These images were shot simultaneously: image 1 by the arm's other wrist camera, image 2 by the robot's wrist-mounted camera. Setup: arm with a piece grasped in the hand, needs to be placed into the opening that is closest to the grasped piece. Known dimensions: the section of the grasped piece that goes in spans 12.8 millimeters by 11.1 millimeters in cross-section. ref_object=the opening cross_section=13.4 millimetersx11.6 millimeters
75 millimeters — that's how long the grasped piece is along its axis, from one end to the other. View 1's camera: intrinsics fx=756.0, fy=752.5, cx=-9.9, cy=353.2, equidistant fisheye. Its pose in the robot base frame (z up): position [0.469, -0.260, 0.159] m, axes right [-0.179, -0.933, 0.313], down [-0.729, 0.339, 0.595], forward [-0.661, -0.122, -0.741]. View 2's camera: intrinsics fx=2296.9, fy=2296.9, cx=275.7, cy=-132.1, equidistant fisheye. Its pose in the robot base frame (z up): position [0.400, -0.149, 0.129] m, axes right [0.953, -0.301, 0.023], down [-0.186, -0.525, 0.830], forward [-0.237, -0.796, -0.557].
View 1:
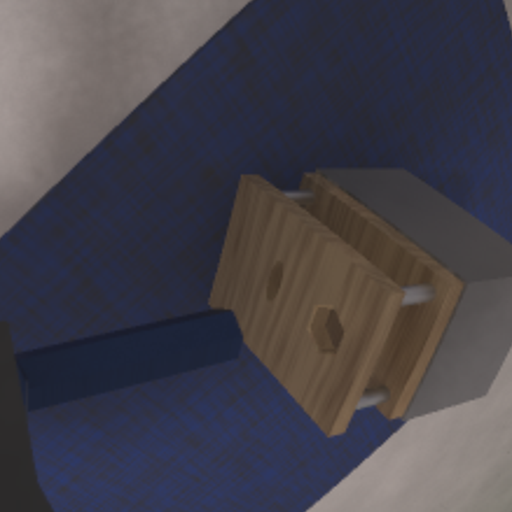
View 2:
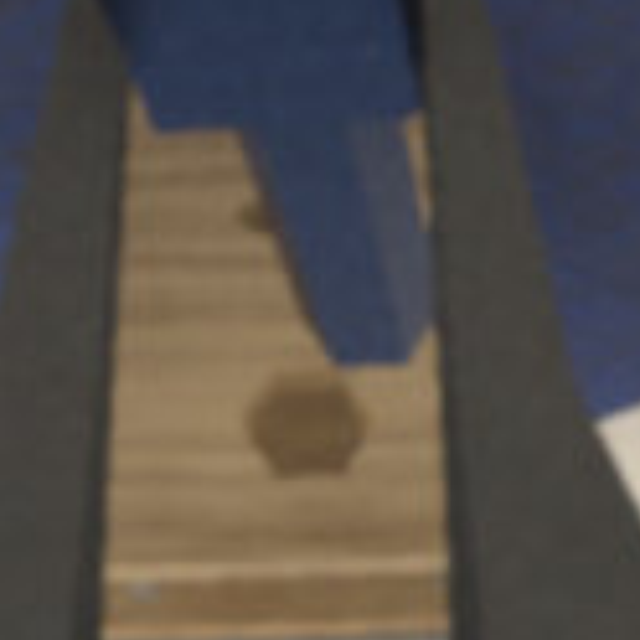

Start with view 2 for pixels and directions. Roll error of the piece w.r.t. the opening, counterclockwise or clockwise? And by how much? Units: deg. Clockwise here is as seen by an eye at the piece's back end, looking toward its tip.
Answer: 1 degree clockwise

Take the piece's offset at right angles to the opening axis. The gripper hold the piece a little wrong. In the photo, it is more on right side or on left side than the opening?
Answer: Right side

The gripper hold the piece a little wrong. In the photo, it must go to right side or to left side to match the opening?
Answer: Left side

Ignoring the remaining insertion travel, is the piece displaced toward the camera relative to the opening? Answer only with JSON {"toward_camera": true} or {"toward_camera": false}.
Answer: {"toward_camera": true}

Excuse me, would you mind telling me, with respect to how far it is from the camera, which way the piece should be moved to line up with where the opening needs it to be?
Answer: Farther from the camera

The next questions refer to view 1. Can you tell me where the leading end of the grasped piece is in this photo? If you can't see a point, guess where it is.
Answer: (228, 332)

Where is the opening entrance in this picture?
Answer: (325, 330)

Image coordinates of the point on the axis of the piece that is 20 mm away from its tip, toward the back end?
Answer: (151, 351)

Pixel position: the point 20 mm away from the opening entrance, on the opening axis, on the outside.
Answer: (267, 339)

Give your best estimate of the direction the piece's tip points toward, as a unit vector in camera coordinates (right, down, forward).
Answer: [0.95, -0.21, 0.22]

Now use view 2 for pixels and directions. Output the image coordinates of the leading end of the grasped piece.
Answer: (370, 309)

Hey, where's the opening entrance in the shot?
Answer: (307, 420)

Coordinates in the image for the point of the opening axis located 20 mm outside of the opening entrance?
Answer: (301, 349)

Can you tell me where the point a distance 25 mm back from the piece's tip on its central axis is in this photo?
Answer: (336, 186)

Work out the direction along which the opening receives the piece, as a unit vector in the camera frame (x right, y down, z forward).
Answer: [0.04, 0.56, 0.83]

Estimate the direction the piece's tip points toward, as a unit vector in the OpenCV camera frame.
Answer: [0.15, 0.56, 0.82]

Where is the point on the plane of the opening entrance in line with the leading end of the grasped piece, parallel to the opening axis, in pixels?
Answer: (372, 442)

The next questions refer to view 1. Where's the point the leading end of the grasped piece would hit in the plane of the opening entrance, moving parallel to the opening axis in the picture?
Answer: (339, 315)
